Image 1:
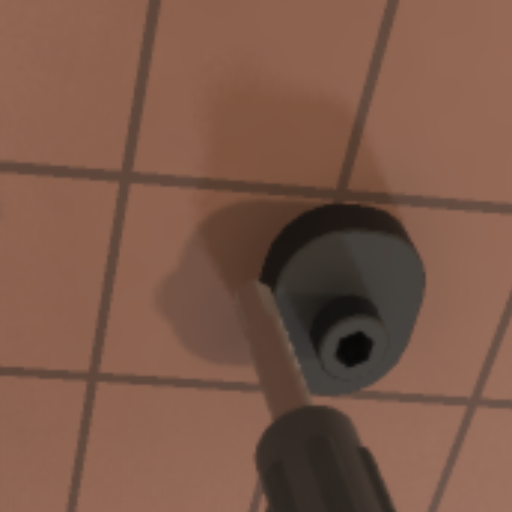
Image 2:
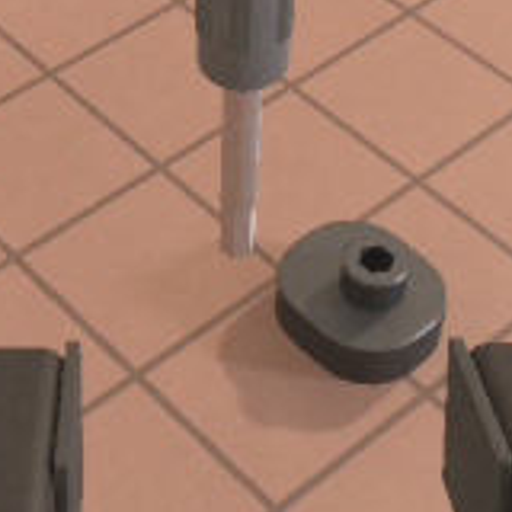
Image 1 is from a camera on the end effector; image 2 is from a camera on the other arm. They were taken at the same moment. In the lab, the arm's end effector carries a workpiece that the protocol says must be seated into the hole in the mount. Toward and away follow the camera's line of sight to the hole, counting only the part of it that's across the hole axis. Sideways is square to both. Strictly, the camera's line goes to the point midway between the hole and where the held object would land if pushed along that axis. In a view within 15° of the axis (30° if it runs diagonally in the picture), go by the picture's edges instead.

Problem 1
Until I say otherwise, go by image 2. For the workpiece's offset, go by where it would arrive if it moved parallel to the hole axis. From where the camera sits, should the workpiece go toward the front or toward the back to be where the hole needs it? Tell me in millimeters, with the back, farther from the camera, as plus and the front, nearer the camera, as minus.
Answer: +7 mm

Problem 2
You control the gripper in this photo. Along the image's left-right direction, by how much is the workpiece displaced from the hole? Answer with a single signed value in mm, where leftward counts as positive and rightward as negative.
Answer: +21 mm

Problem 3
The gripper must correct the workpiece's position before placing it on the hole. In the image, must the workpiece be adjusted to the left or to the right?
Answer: To the right
